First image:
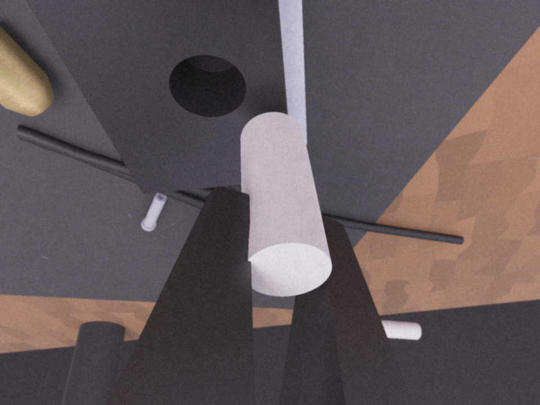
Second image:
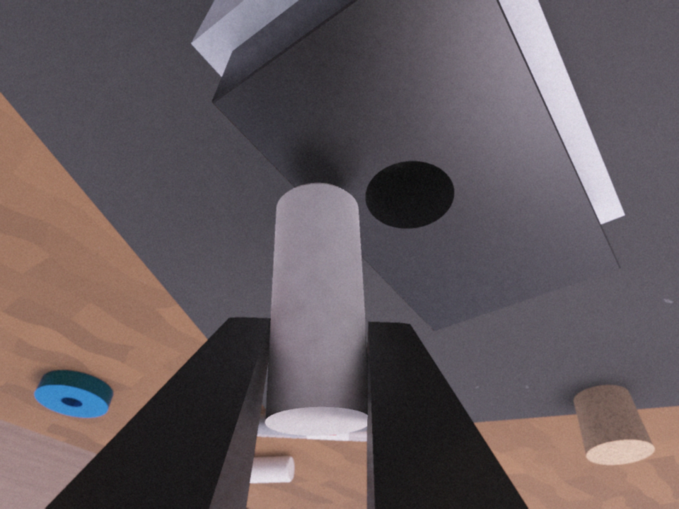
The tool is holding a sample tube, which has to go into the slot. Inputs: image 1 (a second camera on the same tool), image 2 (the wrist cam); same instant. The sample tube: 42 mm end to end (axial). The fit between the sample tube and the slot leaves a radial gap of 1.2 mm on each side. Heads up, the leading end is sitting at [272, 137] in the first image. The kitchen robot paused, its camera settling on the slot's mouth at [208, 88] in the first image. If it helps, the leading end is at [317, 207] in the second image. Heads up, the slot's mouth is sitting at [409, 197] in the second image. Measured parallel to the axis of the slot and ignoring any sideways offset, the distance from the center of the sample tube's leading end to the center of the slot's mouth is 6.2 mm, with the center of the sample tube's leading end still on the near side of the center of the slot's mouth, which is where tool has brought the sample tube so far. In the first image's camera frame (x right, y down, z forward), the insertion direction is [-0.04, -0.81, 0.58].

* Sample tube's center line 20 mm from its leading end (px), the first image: [278, 189]
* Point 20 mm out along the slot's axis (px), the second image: [415, 268]
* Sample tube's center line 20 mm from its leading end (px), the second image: [317, 295]
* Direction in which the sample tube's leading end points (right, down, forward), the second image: [-0.03, -0.83, 0.55]
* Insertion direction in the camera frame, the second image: [0.04, -0.73, 0.68]
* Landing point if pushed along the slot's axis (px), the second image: [319, 187]
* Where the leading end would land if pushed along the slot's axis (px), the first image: [271, 120]

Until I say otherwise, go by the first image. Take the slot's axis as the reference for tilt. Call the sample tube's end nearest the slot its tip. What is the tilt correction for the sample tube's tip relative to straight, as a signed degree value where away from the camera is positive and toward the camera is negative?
-10°

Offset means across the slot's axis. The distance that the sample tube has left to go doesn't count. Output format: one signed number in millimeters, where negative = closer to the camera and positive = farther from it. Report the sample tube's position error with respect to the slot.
10

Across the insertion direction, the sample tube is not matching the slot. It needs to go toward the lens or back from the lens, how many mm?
Toward the lens, 10 mm.
